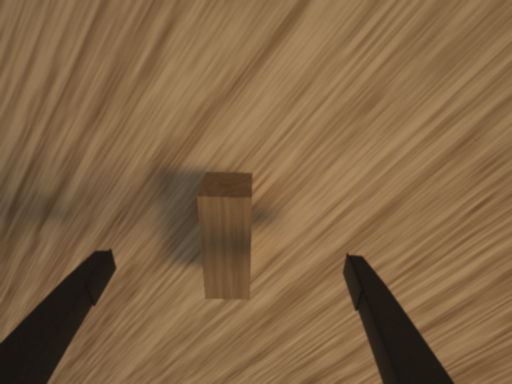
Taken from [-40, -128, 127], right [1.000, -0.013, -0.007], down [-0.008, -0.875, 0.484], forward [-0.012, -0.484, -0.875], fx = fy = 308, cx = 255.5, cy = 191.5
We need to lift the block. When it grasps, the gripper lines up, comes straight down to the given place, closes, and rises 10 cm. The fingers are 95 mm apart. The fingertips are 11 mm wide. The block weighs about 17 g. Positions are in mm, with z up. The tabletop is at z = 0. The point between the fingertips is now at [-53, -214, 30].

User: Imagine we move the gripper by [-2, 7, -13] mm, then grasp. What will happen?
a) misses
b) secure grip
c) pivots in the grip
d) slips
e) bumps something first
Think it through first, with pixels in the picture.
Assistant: Open fingertips: [118, 226] and [335, 230]
Their height above the table: 17 mm
Way in: clear.
The fingers overlap it by 6 mm from their tips.
Width at the pads: 21 mm
Once gripped, the pads press on it head-on.
Weight: about 17 g
Center of mass: [228, 237], 9 mm horizontally from the middle of where it's gripped
The pads can hold that.
Answer: b
